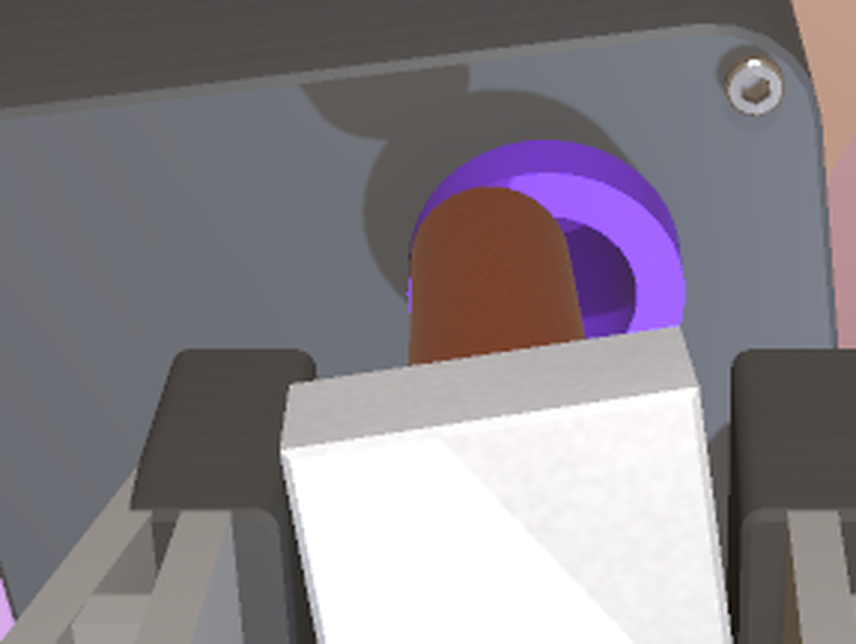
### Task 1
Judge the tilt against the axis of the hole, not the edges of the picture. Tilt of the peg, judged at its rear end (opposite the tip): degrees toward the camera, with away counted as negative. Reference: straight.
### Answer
12°
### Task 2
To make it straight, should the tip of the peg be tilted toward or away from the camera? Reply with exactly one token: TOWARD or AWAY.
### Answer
TOWARD
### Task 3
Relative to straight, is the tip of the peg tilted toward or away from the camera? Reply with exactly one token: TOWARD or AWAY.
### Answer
AWAY
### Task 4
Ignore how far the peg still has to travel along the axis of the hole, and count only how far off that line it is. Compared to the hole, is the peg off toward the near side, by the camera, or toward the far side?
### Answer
Toward the near side, 7.2 mm.
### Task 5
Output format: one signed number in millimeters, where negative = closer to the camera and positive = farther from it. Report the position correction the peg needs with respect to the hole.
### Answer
7.2
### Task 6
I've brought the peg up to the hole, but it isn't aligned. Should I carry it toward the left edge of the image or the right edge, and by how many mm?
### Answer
The right edge, 4.6 mm
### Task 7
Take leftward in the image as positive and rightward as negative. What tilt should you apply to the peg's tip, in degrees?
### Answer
-2°
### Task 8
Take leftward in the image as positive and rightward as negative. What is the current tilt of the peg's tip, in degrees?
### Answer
2°
